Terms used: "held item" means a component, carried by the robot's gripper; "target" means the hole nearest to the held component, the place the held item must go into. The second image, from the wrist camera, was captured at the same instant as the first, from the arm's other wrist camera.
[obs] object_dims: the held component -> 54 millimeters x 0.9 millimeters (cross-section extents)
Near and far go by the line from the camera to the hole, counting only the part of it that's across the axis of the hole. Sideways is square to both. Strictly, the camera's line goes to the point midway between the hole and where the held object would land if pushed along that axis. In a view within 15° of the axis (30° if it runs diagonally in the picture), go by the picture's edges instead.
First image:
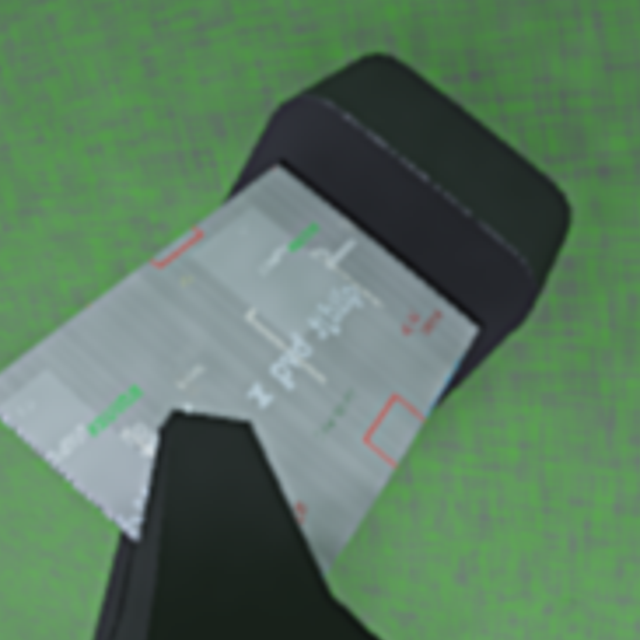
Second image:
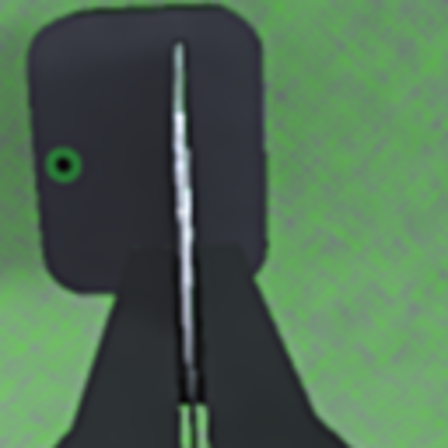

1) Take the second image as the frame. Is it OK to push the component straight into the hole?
Yes. It's lined up and straight, so guide it straight in.
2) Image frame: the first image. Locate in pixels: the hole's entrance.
(380, 243)
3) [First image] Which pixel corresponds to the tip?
(377, 246)
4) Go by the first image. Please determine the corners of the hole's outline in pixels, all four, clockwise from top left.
(282, 158), (484, 324), (478, 330), (277, 165)
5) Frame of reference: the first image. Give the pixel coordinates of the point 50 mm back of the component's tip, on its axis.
(255, 380)
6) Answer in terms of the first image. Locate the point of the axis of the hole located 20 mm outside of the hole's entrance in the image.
(339, 287)
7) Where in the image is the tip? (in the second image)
(184, 161)
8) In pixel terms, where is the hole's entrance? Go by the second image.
(185, 159)
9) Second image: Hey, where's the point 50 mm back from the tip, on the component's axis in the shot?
(186, 232)
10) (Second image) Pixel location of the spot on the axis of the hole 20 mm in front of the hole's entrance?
(185, 182)
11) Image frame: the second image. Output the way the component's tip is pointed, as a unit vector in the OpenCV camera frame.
[-0.02, -0.18, 0.98]
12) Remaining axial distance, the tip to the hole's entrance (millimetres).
1.7 mm
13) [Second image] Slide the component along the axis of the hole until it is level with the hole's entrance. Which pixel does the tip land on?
(184, 159)
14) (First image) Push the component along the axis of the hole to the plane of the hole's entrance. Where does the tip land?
(380, 243)
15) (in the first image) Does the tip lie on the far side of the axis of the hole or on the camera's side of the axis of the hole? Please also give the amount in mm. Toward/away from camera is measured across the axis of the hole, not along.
0.0 mm
